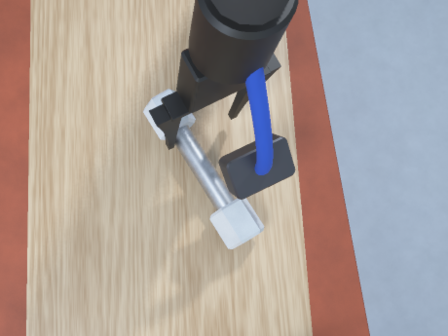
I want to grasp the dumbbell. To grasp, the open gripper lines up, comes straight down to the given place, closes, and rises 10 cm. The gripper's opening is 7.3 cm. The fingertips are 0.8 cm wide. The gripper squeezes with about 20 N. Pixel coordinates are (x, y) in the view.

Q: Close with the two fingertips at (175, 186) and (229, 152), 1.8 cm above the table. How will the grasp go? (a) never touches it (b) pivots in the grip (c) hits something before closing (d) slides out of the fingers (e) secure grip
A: e
